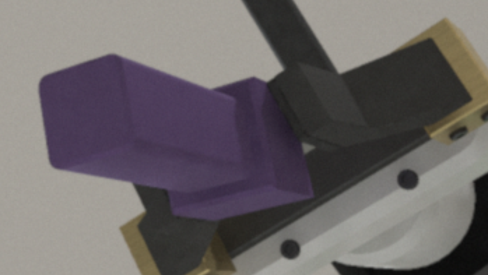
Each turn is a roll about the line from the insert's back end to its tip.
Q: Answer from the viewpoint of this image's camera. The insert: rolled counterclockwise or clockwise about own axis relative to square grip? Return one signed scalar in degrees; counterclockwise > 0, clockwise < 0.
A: -18
